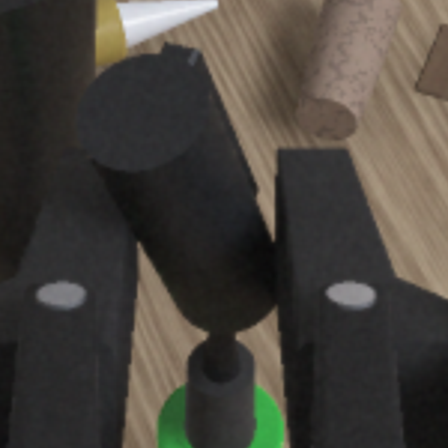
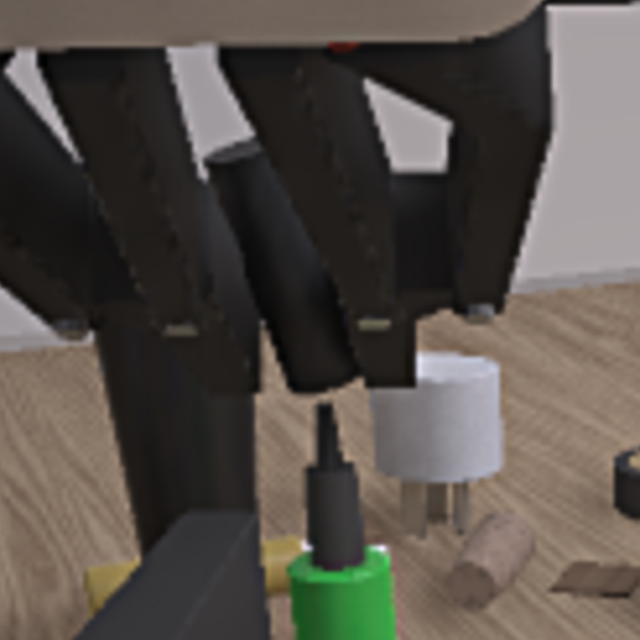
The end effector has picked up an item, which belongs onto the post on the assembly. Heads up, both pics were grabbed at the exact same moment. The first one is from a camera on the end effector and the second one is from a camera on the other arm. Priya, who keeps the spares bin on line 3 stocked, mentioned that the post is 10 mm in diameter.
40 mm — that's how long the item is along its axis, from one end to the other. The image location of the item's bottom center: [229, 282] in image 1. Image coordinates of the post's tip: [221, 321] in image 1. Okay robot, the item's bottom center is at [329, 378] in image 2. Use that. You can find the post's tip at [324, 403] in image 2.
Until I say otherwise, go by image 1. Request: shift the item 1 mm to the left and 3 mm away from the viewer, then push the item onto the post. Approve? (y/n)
No. That move goes the wrong way. Swing the item's tail end 13° to the right and 7° away from the viewer, pivoting on its bottom. Move the item 1 mm to the left and 3 mm toward the viewer. Then push it straight on.
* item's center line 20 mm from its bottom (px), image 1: [189, 204]
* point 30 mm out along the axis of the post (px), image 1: [224, 174]
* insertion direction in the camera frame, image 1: [0.00, 0.58, 0.81]
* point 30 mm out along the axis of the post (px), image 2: [306, 220]
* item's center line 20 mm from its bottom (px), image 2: [288, 266]
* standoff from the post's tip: 3 mm
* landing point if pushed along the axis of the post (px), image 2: [330, 397]
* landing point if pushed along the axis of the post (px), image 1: [228, 297]
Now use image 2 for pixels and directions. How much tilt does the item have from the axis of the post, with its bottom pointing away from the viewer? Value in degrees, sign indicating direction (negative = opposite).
5
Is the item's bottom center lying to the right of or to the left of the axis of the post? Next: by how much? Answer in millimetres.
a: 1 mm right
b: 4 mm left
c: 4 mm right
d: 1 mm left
a
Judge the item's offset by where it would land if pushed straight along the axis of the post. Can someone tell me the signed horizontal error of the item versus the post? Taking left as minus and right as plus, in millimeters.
+1 mm
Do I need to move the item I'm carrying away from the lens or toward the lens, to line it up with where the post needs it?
I need to move it toward the lens.
